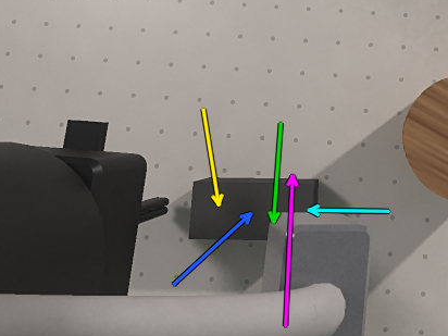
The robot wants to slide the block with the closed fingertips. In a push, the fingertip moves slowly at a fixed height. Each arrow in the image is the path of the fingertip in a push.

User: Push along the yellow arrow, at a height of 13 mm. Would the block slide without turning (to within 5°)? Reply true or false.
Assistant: false

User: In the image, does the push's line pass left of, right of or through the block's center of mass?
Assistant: Left of it

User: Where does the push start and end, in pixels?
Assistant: From (203, 109) to (218, 204)
